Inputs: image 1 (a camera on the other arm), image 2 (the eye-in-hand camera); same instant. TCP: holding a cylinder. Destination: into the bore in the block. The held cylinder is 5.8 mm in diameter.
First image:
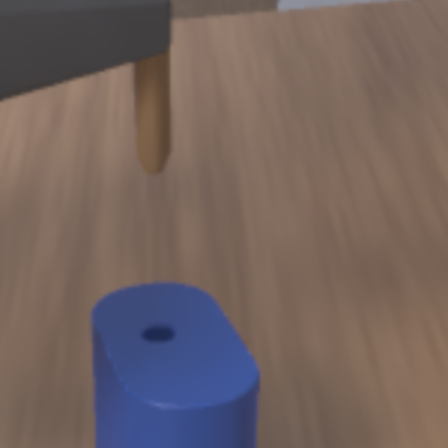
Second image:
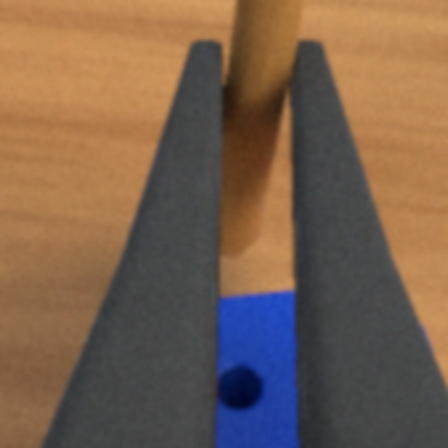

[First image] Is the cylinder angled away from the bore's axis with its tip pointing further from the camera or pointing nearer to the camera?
further
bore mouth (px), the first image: (158, 332)
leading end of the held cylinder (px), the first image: (154, 169)
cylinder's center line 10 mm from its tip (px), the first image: (152, 114)
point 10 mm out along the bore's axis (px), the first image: (158, 283)
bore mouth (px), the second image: (239, 385)
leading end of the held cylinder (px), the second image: (230, 244)
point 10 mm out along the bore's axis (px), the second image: (237, 343)
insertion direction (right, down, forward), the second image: [0.02, 0.73, 0.69]
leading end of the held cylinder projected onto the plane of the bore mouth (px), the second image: (239, 390)
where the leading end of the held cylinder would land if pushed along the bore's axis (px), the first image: (155, 332)

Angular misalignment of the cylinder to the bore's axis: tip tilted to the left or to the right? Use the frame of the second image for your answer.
left

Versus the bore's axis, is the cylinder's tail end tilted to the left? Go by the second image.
no
